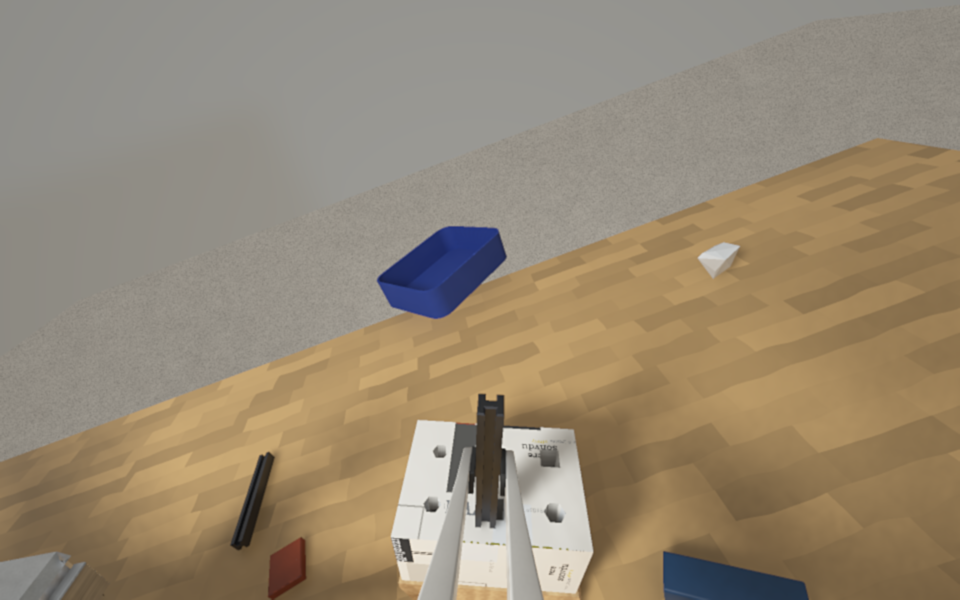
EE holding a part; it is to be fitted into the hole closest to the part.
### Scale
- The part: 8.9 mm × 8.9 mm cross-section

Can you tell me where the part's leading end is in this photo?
[485, 518]
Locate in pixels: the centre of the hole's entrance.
[493, 508]
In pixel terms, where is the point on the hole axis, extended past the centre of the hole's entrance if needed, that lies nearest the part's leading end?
[493, 508]
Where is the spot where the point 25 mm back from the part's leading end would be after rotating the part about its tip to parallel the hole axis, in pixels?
[487, 488]
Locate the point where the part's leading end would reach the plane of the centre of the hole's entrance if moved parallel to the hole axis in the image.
[485, 518]
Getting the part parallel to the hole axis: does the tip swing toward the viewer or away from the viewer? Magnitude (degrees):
0°
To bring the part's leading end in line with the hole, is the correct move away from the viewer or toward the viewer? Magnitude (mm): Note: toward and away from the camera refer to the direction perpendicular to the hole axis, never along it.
4.5 mm away
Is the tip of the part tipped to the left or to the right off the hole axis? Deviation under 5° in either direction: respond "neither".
neither
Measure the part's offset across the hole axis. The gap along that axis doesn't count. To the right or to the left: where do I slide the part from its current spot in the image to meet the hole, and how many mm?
To the right, 3.1 mm
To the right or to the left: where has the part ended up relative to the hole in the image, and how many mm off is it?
To the left, 3.1 mm
